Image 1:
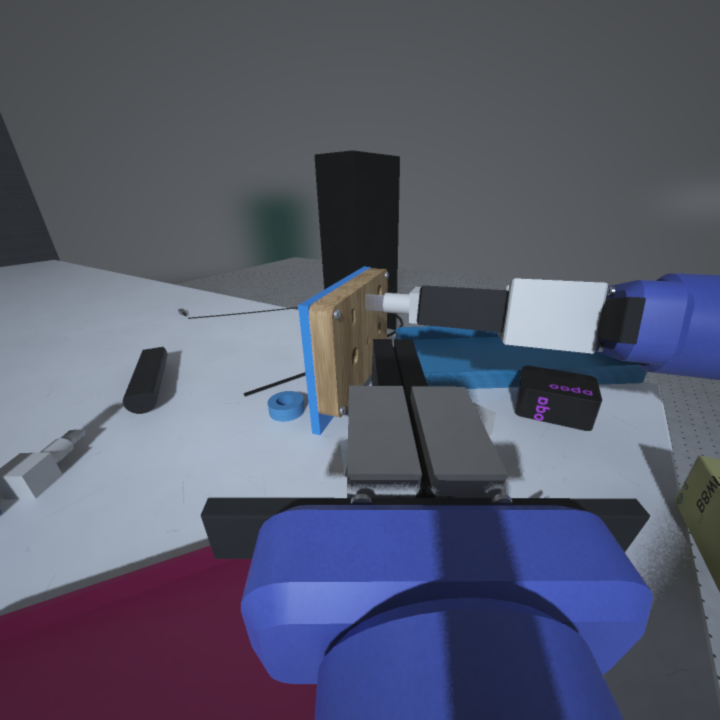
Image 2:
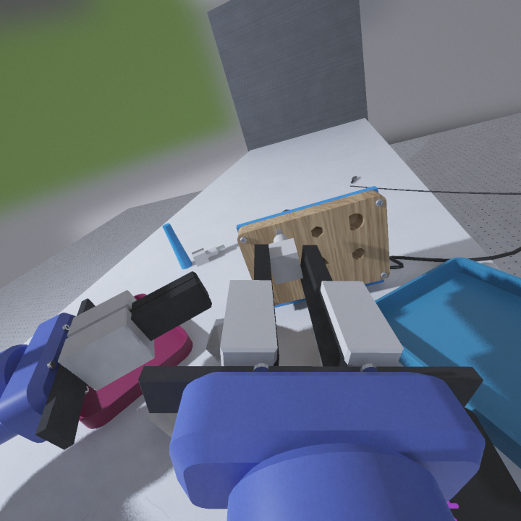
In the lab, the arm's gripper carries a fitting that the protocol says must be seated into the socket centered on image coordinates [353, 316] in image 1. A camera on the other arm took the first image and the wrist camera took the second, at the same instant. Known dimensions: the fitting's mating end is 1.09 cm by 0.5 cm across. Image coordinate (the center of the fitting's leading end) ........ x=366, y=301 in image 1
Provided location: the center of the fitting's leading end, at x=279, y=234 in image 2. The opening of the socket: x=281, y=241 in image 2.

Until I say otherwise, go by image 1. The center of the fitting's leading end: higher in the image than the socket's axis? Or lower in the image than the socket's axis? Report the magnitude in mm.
10.8 mm higher
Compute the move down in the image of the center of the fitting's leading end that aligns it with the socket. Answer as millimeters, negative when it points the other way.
10.8
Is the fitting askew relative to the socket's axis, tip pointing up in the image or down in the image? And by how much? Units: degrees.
1° down
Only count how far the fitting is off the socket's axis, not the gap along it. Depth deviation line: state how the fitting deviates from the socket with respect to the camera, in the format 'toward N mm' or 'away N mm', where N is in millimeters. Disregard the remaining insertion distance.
toward 2.6 mm
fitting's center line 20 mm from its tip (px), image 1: x=395, y=303
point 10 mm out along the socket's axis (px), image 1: x=367, y=317
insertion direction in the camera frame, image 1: [-0.94, -0.13, 0.32]
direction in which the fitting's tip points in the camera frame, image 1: [-0.94, -0.12, 0.32]
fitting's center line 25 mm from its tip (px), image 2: x=282, y=249
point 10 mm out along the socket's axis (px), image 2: x=282, y=247
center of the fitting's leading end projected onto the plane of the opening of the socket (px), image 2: x=279, y=229
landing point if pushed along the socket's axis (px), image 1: x=353, y=300
